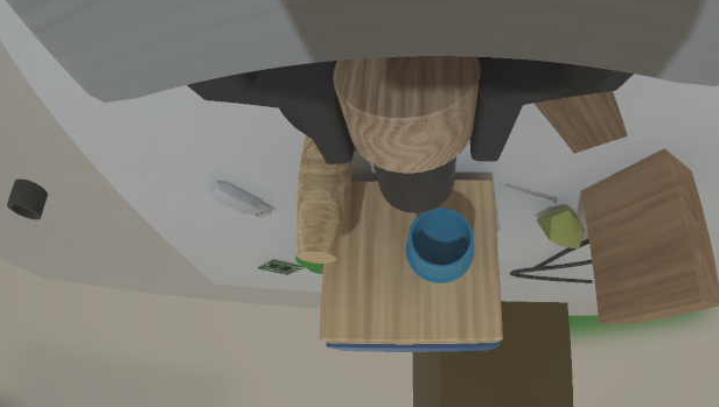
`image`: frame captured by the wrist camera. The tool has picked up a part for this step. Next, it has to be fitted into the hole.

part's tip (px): (416, 179)
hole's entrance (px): (441, 237)
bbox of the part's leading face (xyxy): [379, 148, 454, 212]
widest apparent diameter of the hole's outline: 59 px
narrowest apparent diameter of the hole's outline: 54 px
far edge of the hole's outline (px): (441, 210)
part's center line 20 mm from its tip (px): (413, 143)
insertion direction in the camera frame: [0.00, 0.31, 0.95]
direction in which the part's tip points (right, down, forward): [0.01, 0.32, 0.95]
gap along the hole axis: 0.043 m
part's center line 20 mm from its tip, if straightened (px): (414, 143)
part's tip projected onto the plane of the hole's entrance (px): (419, 227)

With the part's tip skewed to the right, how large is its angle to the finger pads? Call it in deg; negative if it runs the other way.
+0.9

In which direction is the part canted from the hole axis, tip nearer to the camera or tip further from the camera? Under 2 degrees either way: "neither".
neither

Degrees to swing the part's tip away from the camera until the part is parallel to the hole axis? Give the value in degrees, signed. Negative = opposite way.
+0.6

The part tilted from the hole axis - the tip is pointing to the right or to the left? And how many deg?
right, 1.0 degrees

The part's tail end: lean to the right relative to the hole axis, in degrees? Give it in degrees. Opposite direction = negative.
-1.0

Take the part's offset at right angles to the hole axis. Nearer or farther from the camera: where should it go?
nearer
